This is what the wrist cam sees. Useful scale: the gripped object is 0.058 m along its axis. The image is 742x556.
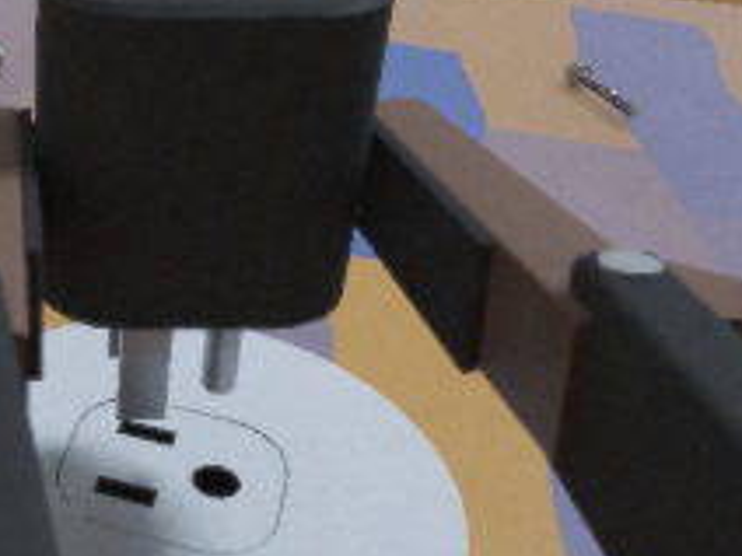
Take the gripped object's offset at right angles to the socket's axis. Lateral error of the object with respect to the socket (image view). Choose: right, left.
Left
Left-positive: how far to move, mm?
-2 mm
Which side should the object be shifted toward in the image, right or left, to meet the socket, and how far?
Right, 2 mm
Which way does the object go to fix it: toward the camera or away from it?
Toward the camera, 1 mm.
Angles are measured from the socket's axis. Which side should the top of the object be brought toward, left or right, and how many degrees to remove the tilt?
Right, 2°
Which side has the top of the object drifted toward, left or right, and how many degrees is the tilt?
Left, 2°
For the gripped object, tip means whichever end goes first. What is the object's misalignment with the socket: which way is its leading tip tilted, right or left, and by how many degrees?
Right, 2 degrees
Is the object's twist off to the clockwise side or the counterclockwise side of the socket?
counterclockwise
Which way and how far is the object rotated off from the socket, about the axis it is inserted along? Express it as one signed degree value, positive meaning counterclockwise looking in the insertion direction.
+19°
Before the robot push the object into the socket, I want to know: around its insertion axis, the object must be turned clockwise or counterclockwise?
Clockwise
